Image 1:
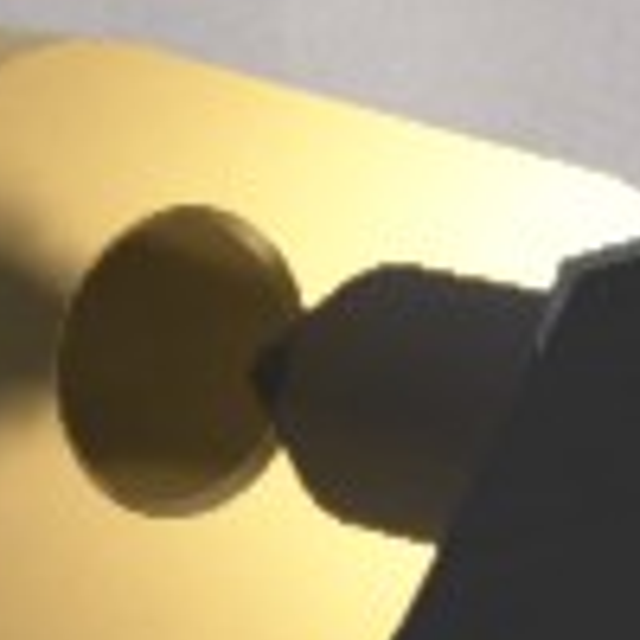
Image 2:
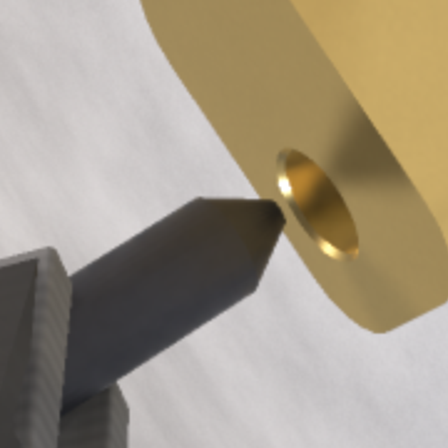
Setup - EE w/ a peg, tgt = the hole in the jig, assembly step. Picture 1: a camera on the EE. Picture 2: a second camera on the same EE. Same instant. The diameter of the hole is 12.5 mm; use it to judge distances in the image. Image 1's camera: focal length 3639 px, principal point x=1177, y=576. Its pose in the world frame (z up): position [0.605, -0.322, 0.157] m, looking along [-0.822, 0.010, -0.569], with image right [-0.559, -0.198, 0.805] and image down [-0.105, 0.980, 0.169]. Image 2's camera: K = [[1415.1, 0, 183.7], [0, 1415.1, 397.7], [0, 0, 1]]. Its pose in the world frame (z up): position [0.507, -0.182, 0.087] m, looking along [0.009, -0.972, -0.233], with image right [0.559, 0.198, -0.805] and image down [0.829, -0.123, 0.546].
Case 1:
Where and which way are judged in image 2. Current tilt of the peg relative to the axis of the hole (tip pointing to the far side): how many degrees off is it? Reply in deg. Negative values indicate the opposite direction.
1
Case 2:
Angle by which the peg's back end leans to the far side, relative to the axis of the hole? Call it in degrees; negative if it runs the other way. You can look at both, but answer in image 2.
-1
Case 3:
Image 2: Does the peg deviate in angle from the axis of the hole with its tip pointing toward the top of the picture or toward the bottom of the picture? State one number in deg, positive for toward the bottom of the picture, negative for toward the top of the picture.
1
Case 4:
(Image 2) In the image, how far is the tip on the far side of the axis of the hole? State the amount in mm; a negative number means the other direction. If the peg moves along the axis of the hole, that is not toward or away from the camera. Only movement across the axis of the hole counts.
0.5
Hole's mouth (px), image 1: x=186, y=363
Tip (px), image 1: x=278, y=372
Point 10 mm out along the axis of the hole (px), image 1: x=340, y=395
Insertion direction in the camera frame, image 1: [-0.80, -0.17, 0.57]
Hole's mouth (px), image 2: x=316, y=205
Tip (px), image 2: x=276, y=212
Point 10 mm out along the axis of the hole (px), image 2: x=241, y=255
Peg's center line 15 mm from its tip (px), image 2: x=160, y=286
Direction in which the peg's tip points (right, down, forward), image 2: [0.81, -0.53, 0.24]
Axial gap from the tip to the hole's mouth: 4.0 mm
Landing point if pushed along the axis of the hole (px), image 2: x=306, y=193
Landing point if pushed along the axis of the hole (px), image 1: x=219, y=359
